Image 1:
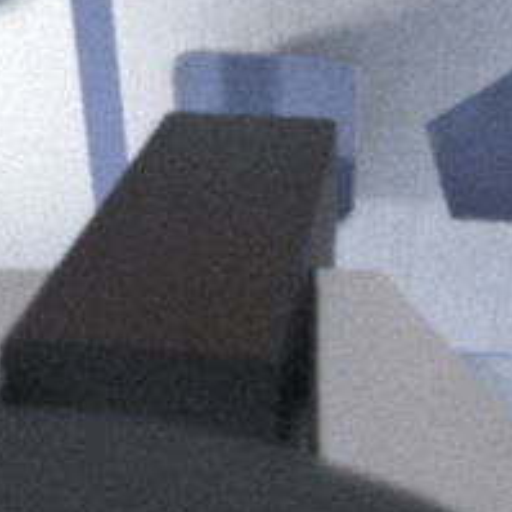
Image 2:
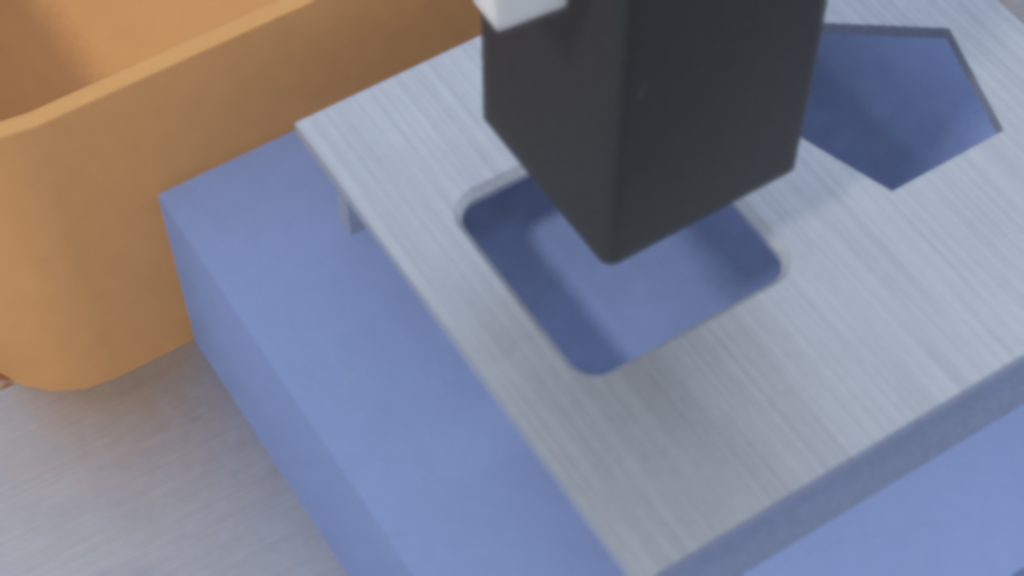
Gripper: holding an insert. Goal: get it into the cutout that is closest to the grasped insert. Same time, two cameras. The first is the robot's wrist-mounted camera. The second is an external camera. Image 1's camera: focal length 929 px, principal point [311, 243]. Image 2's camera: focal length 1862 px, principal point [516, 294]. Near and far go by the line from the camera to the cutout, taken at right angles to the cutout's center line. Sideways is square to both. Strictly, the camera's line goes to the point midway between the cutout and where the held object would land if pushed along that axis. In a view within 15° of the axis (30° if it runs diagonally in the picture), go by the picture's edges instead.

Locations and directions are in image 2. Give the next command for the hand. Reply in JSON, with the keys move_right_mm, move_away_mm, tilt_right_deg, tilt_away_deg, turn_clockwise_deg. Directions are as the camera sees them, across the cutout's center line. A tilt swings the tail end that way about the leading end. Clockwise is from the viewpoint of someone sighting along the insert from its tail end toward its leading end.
{"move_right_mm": -1.0, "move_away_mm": 0.3, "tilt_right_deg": 0, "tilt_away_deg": 0, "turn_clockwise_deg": 0}

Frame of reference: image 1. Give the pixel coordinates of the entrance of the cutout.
[267, 143]

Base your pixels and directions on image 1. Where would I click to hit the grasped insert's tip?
[251, 195]

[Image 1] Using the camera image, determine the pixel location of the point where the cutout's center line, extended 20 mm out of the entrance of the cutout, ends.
[245, 195]

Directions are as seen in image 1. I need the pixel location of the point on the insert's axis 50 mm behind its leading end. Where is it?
[167, 404]

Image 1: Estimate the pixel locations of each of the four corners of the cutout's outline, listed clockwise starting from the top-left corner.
[175, 54], [356, 61], [352, 227], [186, 217]

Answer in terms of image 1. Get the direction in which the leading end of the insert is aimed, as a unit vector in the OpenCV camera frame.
[0.12, -0.47, 0.87]

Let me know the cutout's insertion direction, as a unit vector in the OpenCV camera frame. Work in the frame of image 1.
[0.12, -0.47, 0.87]

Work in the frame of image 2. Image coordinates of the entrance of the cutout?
[621, 235]

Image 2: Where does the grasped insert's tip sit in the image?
[637, 138]

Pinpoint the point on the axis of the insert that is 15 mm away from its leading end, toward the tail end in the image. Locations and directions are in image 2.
[645, 46]

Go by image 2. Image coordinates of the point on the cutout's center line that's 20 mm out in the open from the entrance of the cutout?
[629, 125]

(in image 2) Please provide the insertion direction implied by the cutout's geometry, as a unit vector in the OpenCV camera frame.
[0.00, 0.57, 0.82]

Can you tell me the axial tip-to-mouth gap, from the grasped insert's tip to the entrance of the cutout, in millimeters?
18.2 mm

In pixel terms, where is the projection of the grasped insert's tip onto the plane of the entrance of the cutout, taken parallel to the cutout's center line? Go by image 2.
[629, 237]

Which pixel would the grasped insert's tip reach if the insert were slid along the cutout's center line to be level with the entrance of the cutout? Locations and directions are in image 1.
[270, 148]
